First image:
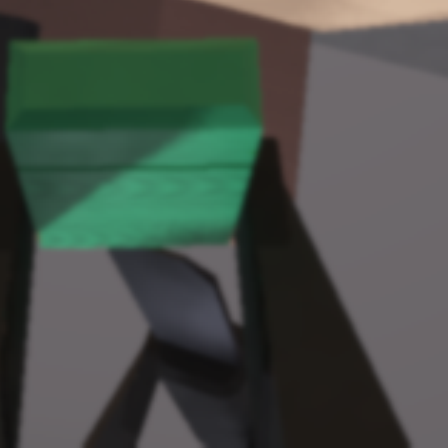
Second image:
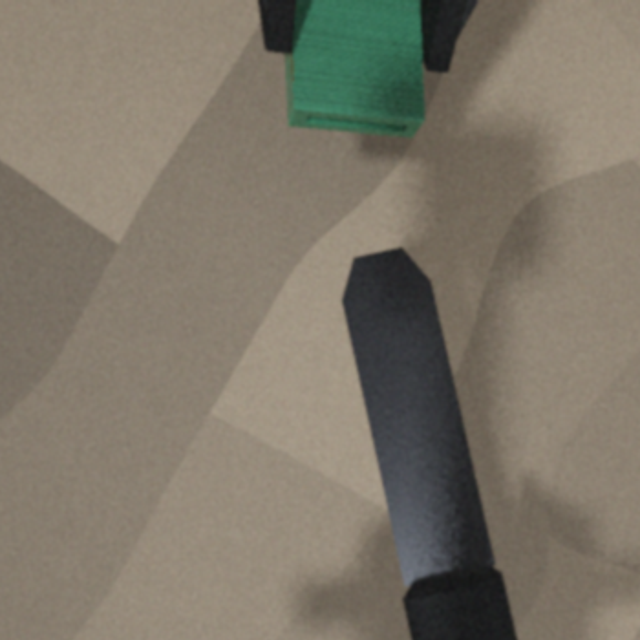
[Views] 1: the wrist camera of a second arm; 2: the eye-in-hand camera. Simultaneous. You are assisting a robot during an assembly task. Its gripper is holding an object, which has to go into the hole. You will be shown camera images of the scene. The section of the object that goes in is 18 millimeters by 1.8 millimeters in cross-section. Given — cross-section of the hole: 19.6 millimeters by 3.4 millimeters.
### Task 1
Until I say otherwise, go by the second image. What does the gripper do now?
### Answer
Tilt the object's back end 9° left and 3° away from the camera, pivoting on its tip. Roll it 20° clockwise, as seen from its back end. Shift the object 3 mm left and 1 mm towards the camera. Then guide it straight in.
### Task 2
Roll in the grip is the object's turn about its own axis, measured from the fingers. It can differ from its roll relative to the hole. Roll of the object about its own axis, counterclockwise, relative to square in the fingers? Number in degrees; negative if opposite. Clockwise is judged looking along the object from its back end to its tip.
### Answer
0
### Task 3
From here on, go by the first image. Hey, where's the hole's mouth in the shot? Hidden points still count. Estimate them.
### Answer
[135, 212]
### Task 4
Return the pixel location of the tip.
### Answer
[154, 248]
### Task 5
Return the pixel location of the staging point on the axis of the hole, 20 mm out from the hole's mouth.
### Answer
[135, 243]
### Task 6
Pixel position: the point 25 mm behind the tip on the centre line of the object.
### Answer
[174, 292]
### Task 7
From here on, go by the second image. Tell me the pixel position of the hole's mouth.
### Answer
[357, 124]
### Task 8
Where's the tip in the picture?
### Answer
[378, 252]
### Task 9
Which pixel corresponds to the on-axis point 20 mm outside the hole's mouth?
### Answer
[362, 225]
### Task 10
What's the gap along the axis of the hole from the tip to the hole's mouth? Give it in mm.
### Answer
25 mm
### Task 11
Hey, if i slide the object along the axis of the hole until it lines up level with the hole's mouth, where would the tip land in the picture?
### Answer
[371, 126]
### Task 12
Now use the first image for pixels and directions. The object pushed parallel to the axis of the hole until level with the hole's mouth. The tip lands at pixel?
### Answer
[156, 209]
